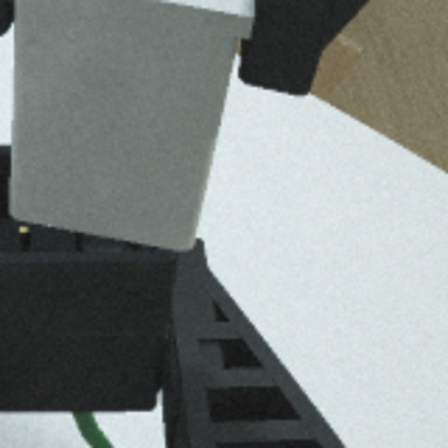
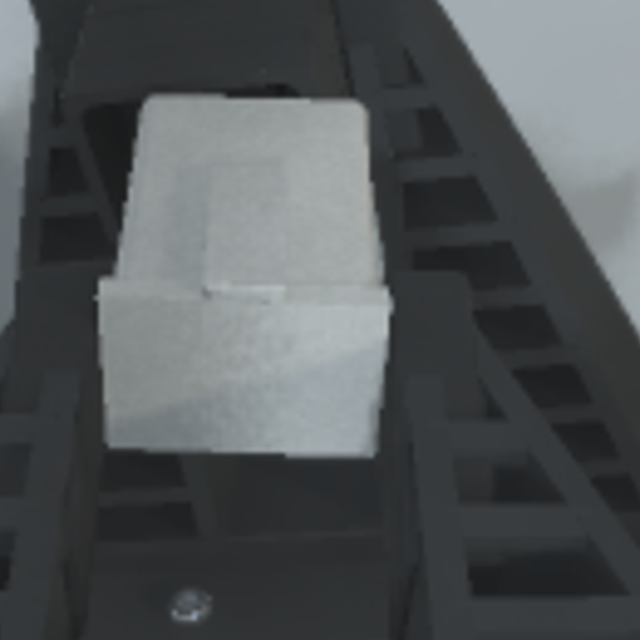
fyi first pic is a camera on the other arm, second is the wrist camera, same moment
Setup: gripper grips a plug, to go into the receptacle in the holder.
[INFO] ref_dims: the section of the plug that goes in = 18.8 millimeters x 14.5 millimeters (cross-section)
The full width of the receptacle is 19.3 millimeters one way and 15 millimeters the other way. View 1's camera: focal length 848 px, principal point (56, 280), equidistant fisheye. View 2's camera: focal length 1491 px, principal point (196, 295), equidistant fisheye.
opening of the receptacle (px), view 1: (69, 198)
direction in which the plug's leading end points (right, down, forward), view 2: [0.06, -0.64, 0.76]
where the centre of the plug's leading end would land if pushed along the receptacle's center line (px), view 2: (254, 158)
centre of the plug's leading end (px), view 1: (110, 192)
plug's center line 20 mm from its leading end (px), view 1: (131, 25)
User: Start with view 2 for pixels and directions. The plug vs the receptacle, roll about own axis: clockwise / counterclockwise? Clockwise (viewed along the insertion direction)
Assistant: clockwise
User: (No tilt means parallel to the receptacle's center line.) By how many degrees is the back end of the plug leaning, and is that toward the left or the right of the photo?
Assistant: 3°, toward the right.
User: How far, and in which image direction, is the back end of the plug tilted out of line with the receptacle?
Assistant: 3° to the right
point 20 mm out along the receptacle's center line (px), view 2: (176, 326)
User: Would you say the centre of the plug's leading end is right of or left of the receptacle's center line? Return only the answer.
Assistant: right
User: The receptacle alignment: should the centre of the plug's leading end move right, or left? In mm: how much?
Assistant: left, 4 mm
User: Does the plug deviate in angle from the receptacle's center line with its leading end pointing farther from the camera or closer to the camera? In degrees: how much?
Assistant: farther, 5°
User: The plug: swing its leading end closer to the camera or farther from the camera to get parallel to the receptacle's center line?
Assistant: closer
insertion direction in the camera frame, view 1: [0.02, 0.64, 0.77]
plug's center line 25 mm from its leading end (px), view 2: (243, 363)
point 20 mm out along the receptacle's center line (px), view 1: (67, 43)
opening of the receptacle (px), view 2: (204, 162)
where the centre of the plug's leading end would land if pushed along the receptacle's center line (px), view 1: (110, 199)
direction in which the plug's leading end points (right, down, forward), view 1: [-0.05, 0.69, 0.72]
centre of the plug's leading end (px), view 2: (252, 167)
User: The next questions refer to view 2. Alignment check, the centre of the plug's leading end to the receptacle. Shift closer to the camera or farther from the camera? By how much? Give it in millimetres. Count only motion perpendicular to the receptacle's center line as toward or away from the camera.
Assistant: farther, 1 mm
